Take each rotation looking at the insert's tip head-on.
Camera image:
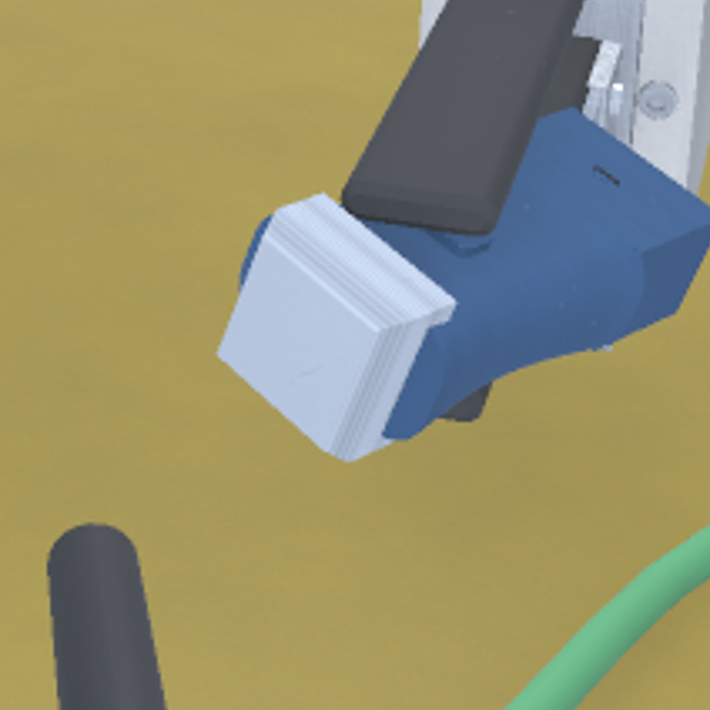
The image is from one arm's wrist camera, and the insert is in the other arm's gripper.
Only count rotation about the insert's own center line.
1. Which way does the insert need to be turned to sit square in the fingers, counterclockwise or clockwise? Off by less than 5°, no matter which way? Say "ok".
Counterclockwise
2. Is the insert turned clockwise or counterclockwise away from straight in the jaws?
Clockwise
